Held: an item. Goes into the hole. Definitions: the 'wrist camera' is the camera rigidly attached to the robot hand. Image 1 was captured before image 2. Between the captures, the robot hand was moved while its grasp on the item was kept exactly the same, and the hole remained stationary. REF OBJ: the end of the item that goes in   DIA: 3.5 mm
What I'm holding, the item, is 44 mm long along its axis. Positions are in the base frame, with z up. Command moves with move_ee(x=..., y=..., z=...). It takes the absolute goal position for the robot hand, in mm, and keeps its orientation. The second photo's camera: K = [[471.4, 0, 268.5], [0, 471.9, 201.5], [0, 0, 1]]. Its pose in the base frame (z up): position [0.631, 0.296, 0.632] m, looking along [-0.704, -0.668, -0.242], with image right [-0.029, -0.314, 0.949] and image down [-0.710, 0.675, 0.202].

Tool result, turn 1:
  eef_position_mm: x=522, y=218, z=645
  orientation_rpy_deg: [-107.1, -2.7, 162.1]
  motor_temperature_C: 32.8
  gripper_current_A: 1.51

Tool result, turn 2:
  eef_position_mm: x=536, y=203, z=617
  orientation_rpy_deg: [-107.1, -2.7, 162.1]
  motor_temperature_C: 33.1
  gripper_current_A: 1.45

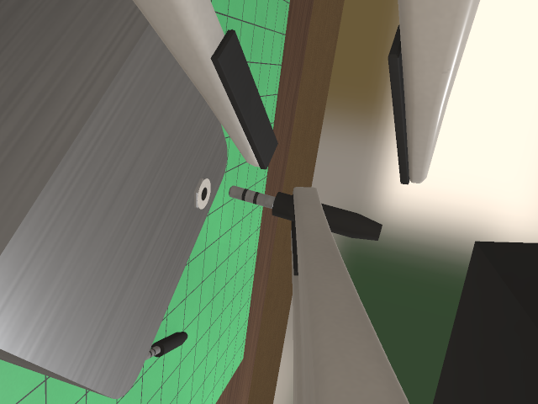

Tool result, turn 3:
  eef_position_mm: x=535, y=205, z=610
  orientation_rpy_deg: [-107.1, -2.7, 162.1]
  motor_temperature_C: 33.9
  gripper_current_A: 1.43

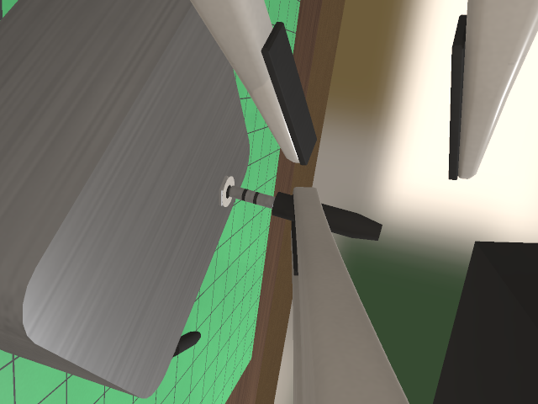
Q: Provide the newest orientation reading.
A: [-107.1, -2.7, 162.1]

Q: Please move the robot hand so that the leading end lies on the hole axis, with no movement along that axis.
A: move_ee(x=535, y=206, z=610)

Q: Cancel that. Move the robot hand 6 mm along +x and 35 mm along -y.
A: move_ee(x=541, y=170, z=610)

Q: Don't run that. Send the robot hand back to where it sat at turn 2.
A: move_ee(x=536, y=203, z=617)
